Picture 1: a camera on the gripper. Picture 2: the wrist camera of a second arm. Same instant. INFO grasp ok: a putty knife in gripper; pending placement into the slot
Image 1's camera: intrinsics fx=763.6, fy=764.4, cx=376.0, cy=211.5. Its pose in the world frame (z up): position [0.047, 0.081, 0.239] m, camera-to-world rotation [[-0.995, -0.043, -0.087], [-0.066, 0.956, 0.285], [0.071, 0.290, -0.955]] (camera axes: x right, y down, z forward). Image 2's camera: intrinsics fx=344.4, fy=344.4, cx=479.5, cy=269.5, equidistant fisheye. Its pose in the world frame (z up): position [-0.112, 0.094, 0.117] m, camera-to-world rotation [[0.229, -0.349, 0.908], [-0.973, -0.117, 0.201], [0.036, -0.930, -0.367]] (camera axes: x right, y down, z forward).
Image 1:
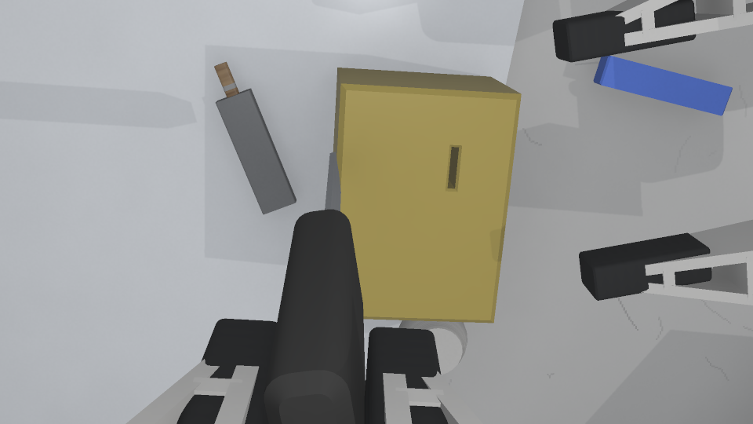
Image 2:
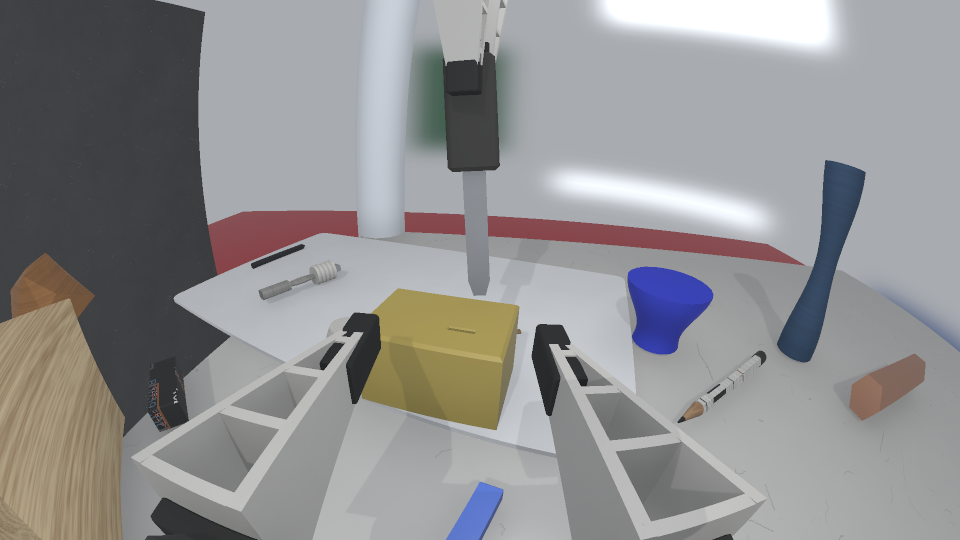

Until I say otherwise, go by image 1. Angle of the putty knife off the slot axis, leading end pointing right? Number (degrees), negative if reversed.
2

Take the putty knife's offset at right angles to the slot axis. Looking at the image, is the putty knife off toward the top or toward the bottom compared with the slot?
It's off toward the top of the image.

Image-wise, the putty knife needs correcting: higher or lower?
Lower

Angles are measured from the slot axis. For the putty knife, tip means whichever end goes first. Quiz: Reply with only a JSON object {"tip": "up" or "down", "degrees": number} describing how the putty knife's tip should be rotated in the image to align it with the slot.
{"tip": "down", "degrees": 5}

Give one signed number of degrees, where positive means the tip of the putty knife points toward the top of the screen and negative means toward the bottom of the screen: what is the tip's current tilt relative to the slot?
5

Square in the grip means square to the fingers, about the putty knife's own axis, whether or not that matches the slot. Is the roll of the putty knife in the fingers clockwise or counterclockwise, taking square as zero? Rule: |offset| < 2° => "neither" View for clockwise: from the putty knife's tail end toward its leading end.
Counterclockwise

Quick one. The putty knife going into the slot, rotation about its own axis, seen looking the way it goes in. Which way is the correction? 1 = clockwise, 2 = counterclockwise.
1
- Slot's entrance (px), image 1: [453, 168]
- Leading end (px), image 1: [336, 163]
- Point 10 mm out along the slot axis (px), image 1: [460, 177]
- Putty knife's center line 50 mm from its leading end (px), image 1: [331, 239]
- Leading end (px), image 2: [479, 295]
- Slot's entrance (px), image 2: [461, 329]
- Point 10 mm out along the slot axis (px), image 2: [461, 309]
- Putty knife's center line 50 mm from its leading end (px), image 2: [475, 195]
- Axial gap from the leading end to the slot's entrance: 2 mm
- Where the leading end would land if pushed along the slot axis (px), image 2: [479, 298]
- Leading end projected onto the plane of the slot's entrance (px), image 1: [336, 161]
